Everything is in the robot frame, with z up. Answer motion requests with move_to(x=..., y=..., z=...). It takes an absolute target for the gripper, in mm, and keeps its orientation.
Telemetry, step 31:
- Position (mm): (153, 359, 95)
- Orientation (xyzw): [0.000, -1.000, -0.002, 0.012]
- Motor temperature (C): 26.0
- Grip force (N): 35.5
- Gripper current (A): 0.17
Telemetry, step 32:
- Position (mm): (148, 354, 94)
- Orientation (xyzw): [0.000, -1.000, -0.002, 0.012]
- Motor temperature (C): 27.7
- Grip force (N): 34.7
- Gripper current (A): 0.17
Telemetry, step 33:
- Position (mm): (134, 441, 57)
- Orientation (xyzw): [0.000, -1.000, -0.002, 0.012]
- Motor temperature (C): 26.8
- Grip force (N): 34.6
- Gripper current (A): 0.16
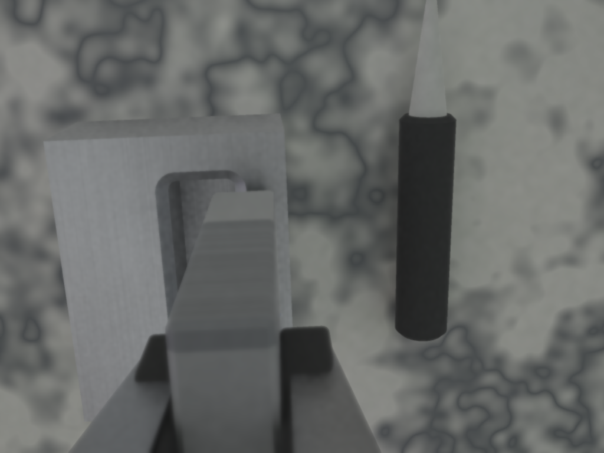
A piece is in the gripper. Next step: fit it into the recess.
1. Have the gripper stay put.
move_to(x=134, y=441, z=57)
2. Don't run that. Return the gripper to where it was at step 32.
move_to(x=148, y=354, z=94)
